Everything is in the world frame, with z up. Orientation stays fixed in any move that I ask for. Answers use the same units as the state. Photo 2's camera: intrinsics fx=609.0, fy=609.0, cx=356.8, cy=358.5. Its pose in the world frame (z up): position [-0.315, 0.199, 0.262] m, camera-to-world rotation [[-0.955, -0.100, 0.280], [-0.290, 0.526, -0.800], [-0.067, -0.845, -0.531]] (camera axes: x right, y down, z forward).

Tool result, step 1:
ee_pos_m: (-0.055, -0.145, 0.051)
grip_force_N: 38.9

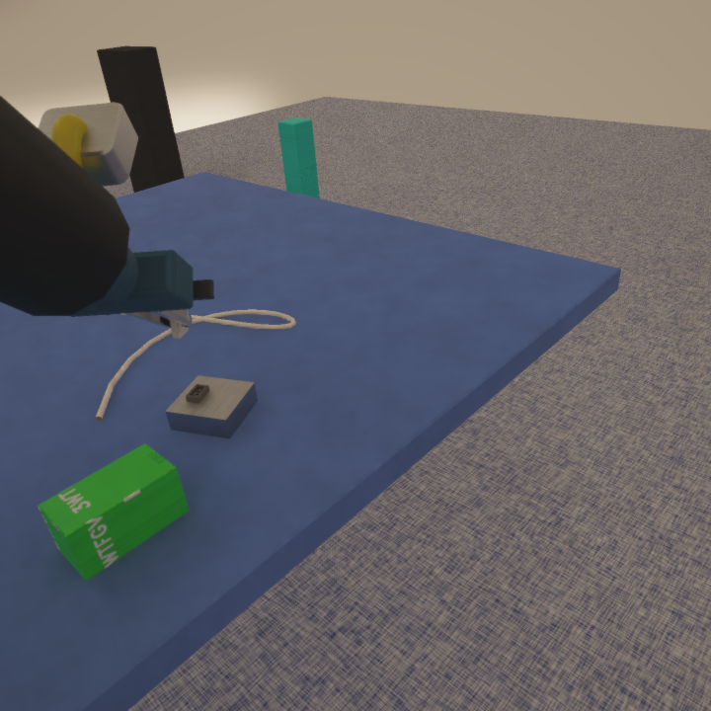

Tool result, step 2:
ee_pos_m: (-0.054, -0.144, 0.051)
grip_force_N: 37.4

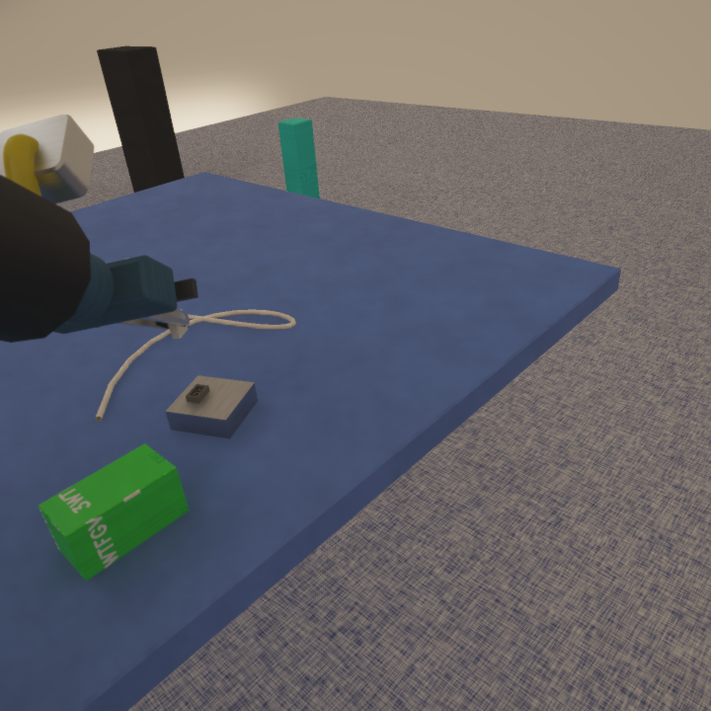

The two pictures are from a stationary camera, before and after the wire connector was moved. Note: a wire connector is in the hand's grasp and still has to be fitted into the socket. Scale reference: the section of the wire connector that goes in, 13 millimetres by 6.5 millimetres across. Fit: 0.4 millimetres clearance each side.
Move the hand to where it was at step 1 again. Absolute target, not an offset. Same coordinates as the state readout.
(-0.055, -0.145, 0.051)
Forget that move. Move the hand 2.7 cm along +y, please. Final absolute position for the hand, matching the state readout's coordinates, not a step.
(-0.054, -0.117, 0.051)
